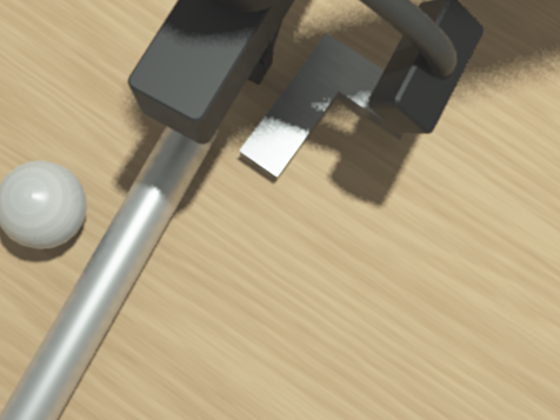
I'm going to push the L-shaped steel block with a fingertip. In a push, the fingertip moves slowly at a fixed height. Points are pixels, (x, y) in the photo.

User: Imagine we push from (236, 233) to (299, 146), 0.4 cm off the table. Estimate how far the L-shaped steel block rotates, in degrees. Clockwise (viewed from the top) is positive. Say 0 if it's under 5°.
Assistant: 0
